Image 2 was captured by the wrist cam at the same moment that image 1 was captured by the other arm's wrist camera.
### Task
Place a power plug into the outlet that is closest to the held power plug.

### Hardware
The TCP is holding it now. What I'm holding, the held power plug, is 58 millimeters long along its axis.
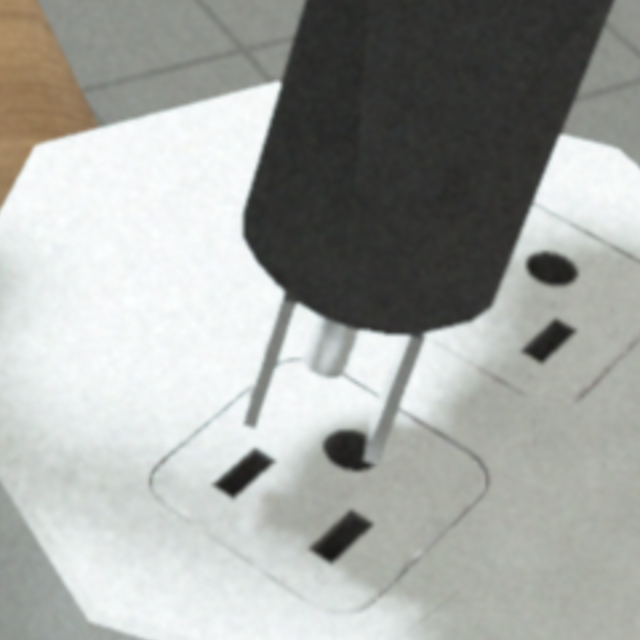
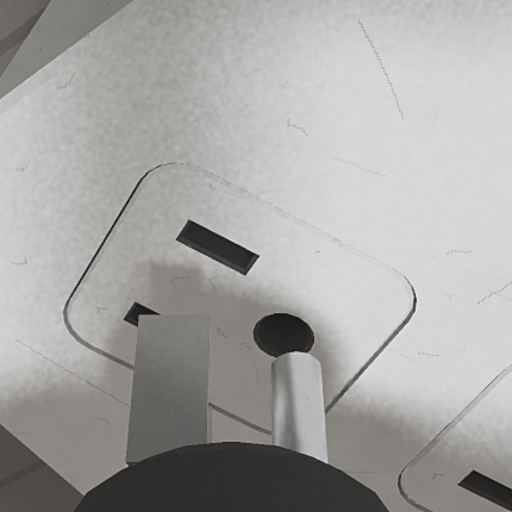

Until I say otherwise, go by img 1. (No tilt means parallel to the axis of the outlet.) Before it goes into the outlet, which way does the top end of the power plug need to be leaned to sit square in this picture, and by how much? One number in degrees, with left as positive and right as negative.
4°
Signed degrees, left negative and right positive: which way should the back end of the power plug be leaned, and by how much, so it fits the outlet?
-4°
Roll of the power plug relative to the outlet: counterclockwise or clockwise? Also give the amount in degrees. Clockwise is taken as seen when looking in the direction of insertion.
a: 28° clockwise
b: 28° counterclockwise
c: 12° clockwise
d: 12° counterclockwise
b
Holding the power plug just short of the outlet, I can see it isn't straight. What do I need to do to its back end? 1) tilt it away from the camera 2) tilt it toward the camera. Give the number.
2
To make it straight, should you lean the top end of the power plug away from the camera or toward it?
toward
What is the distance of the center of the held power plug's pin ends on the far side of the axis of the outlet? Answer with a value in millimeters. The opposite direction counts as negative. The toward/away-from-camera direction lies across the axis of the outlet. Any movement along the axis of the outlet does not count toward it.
1.4
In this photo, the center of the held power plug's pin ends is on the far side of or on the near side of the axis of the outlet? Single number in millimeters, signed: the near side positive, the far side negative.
-1.4
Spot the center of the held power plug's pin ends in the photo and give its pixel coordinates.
x=317, y=400
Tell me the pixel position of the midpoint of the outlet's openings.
x=320, y=478
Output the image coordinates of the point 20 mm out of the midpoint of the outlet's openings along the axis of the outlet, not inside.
x=354, y=345
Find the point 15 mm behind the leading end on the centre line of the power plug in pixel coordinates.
x=357, y=284
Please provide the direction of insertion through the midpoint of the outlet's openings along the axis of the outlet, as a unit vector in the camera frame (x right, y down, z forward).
[-0.05, 0.70, 0.72]
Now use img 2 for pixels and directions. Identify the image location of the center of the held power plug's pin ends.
x=232, y=365
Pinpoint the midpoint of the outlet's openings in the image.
x=233, y=311
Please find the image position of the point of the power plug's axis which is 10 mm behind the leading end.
x=232, y=453
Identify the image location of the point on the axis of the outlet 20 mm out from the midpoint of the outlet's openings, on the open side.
x=198, y=461
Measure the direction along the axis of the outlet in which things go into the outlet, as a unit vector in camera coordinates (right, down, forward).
[0.15, -0.57, 0.81]
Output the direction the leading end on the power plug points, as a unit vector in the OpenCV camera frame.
[0.00, -0.64, 0.77]
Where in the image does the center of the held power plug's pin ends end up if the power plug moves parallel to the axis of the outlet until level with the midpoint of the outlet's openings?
x=247, y=296
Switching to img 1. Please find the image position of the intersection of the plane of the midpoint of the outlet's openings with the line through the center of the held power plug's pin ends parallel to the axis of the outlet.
x=301, y=464
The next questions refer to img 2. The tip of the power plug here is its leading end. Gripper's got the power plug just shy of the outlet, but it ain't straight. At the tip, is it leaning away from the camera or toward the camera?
Toward
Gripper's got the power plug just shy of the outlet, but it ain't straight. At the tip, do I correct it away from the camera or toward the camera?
Away
